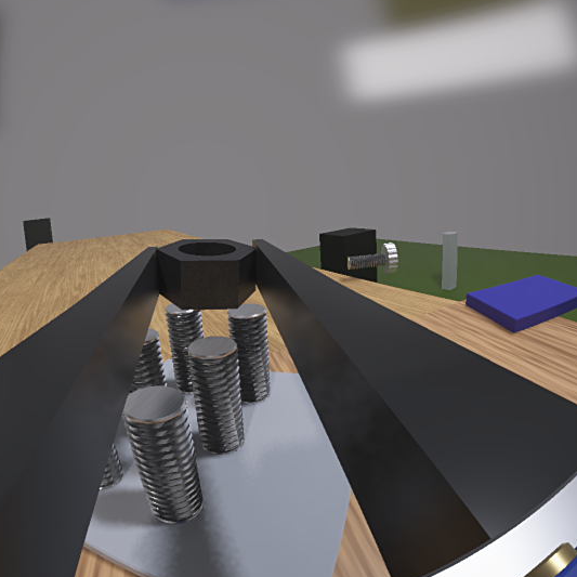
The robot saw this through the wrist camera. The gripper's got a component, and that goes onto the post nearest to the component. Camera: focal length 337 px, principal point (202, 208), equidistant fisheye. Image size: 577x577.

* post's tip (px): (212, 345)
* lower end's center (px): (206, 292)
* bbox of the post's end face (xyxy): [189, 335, 235, 355]
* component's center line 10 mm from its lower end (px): (207, 267)
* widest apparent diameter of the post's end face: 46 px
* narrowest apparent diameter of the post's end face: 19 px
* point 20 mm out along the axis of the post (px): (207, 297)
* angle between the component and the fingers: 89°
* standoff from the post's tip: 22 mm
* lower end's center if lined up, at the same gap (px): (206, 292)
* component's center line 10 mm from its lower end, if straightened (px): (204, 266)
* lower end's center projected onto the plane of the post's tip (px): (212, 345)

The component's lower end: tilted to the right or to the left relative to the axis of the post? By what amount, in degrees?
6° left

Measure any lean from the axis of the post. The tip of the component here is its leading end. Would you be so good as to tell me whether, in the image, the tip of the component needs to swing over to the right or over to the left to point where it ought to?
It needs to swing 6° over to the right.

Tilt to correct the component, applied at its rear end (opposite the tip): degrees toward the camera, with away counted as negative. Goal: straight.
-5°

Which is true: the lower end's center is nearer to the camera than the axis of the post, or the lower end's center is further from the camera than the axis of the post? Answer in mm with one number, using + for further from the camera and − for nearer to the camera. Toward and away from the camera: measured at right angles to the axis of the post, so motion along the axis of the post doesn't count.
0
